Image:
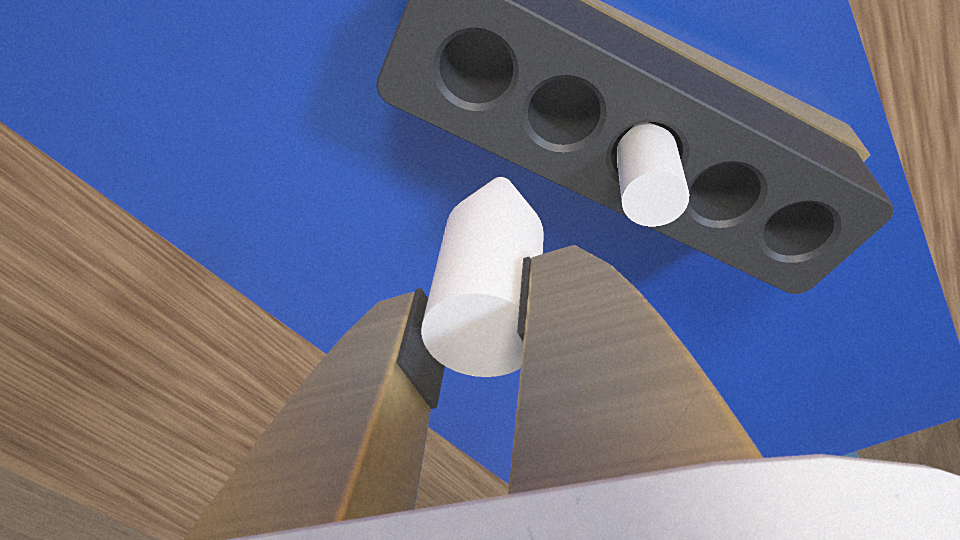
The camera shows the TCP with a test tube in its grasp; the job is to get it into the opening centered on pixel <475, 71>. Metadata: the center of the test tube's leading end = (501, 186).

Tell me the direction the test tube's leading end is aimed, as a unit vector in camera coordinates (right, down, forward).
[0.10, -0.64, 0.76]
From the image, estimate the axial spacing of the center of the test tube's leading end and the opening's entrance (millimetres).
74.7 mm
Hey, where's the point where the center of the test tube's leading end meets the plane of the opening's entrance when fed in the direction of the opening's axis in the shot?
(519, 60)
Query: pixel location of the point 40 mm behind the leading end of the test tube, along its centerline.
(484, 303)
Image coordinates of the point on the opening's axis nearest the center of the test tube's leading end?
(442, 198)
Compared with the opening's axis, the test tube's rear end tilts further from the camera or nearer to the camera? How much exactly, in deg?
0 degrees
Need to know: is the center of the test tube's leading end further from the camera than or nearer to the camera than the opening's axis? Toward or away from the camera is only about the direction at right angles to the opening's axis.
nearer
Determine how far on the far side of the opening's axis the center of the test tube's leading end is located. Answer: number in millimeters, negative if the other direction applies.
-6.6
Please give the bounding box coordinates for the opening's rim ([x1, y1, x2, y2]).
[438, 33, 512, 105]
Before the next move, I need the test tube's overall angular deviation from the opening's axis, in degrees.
0 degrees
